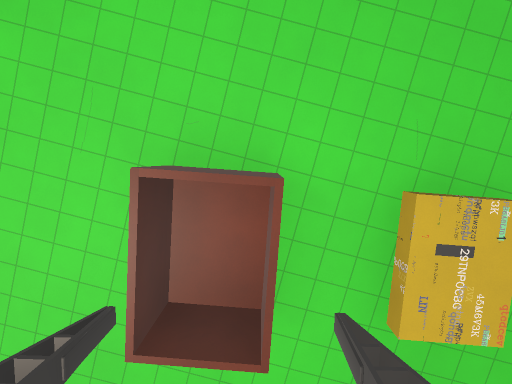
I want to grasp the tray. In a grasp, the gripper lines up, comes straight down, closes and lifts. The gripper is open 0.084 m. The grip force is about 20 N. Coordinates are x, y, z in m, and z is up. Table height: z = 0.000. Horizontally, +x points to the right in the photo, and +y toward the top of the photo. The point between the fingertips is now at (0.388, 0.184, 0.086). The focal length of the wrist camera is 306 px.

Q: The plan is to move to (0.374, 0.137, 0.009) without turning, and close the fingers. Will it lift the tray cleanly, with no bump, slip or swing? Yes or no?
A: No

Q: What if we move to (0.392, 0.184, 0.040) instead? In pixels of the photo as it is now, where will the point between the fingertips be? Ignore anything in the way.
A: (242, 274)

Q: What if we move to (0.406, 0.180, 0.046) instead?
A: (267, 286)

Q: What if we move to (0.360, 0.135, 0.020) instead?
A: (192, 338)

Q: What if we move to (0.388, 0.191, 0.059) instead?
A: (231, 275)
